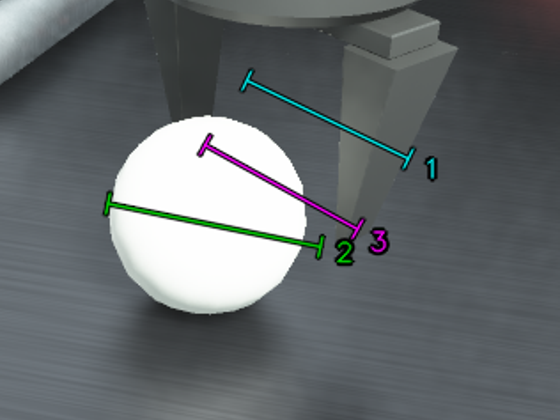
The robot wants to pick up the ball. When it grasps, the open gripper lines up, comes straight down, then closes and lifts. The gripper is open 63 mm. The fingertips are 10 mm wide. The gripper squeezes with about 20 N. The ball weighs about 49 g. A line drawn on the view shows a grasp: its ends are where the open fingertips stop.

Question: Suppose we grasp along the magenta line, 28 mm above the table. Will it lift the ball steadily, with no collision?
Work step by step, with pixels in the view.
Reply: Open fingertips: (205, 145) and (357, 229)
Way in: clear.
The fingers overlap it by 15 mm from their tips.
They only catch its edge, so the first finger pushes it aside.
Answer: No
